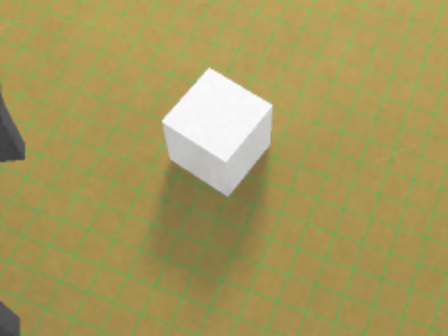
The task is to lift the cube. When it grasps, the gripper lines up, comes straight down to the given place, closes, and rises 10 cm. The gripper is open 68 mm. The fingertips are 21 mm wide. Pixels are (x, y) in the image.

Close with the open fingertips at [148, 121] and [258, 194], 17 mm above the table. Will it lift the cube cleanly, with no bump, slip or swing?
Yes
